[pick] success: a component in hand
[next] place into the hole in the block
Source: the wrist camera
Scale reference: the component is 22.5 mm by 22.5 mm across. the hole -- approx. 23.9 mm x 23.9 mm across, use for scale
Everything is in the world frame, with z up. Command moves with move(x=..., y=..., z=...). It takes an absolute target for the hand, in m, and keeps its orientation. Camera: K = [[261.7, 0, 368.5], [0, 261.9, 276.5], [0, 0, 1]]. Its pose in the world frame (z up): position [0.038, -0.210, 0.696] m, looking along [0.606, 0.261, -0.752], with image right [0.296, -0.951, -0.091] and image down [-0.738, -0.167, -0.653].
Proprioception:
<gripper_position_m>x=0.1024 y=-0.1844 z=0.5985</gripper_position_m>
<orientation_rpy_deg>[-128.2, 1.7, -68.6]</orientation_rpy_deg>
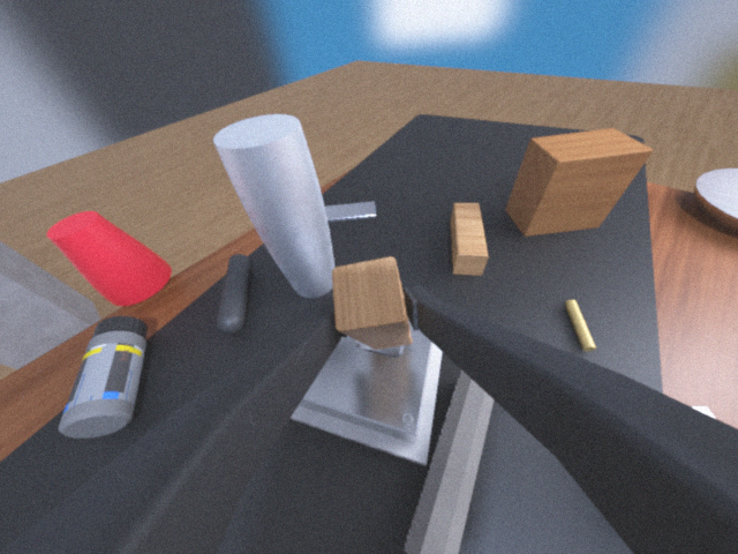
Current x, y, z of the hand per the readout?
x=0.1024 y=-0.1844 z=0.5985

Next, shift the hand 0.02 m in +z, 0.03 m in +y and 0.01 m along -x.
move(x=0.0924, y=-0.1544, z=0.6185)
